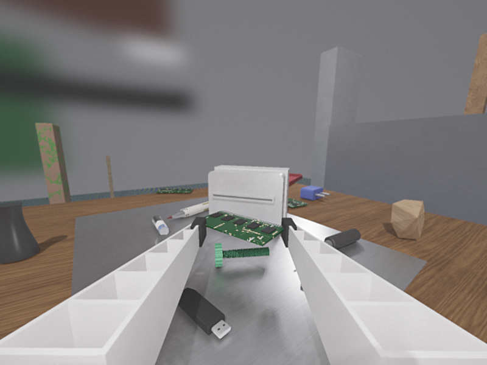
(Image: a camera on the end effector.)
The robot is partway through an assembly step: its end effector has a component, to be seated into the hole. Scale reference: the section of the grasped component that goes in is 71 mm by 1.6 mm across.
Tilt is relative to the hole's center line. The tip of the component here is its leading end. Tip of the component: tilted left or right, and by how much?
Right by 20°
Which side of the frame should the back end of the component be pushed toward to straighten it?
Right
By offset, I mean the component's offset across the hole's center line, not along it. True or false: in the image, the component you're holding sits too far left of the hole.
False
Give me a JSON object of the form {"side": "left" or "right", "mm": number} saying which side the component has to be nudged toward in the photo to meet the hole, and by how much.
{"side": "left", "mm": 25}
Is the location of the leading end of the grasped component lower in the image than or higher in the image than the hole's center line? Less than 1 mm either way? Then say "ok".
lower
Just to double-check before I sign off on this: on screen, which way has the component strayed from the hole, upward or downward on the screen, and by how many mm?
Downward, 5 mm
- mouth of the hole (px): [241, 197]
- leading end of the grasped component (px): [251, 218]
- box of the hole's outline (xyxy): [213, 194, 271, 201]
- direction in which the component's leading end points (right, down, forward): [0.60, -0.17, 0.78]
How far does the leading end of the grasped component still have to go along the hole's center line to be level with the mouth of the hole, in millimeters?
Hard to tell from this far: probably 33 to 59 mm. A closer look would settle it.
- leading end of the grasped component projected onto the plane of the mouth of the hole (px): [262, 203]
